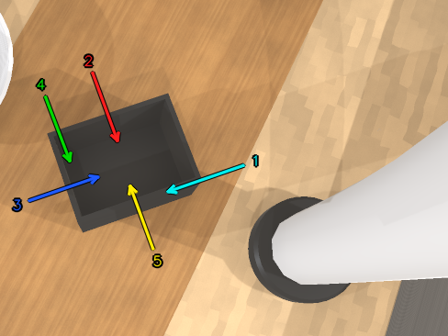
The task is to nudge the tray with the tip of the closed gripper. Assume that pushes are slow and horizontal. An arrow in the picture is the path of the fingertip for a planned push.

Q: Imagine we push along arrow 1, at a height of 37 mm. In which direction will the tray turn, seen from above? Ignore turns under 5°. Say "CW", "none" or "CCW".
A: CW
